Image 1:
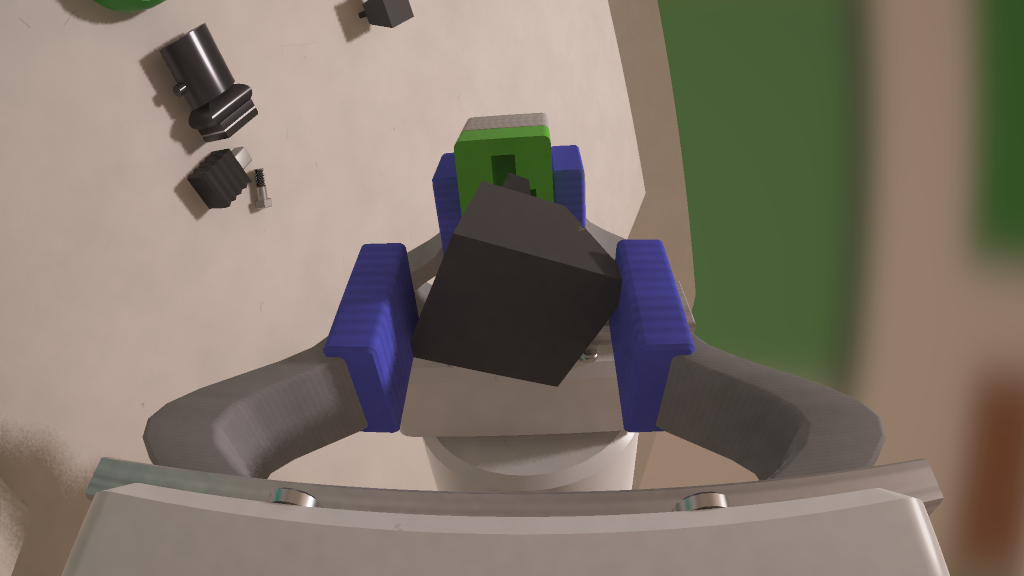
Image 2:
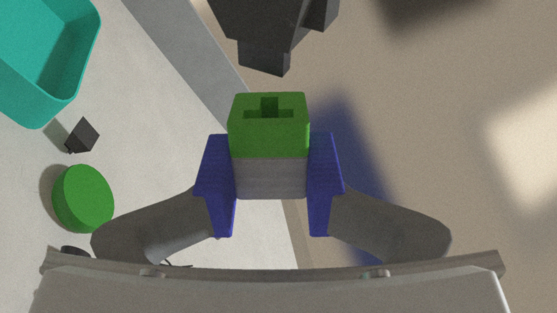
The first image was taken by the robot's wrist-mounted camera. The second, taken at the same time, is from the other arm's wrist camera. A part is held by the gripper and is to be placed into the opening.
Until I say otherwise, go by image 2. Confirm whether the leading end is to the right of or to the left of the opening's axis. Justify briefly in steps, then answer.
Leading end at (271, 60), opening at (268, 106)
Gap along the axis ≈ 12.3 mm
Pushed straight in, it lands at (272, 104)
Its miss has a component of 4.1 px to the right
Scale that way ≈ 3.85 px/mm
Offset = 4.1 / 3.85 = 1.1 mm
Answer: Right
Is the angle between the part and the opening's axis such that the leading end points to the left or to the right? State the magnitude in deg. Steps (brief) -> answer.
Leading end at (271, 60)
10 mm back along its center line: (272, 23)
If it were straight, that would be at (270, 20)
The difference has a component of 1.7 px to the right
At about 4.37 px/mm, that's 1.7 / 4.37 = 0.4 mm
Its tail end leans asin(0.4 / 10) = 2° that way, so its leading end points to the left
Answer: 2 degrees left
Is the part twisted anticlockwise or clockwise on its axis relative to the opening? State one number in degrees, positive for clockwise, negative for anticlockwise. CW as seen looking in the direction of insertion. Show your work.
Across its leading end, its midline runs from (251, 54) to (292, 66)
Matched to the opening, that would run from (248, 59) to (294, 60)
So it's rolled about 26° clockwise
Answer: 26
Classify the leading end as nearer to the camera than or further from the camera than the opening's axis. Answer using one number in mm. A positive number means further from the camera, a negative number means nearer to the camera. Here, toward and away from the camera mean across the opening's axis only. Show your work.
Image 2: leading end at (271, 60), opening at (268, 106)
Image 1: leading end at (507, 199), opening at (505, 184)
Let g be the gap along the axis, d the offset away from image 2's camera, and s the offset to the right in image 2
s ≈ 1.1 mm
In image 2 it looks 11.5 mm out along the axis: 0.9 g + 0.43 d = 11.5
In image 1 it looks 2.7 mm out along the axis: 0.33 g - 0.91 d - 0.24 s = 2.7
Solving: g = 12.2 mm, d = 1.2 mm
Answer: 1.2
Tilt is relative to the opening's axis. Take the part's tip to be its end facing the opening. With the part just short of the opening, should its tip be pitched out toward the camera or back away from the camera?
Out toward the camera
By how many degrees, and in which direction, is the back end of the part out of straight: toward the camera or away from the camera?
16°, toward the camera
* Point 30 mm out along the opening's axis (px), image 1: (496, 244)
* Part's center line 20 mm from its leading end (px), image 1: (510, 272)
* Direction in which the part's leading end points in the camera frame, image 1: [-0.03, -0.71, 0.70]
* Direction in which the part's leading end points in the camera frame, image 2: [-0.03, 0.62, 0.78]
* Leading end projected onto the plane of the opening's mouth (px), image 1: (509, 178)
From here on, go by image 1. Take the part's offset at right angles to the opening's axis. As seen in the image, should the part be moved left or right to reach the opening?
Left
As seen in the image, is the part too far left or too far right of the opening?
Too far right
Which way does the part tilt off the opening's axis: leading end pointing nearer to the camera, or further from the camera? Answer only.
Nearer
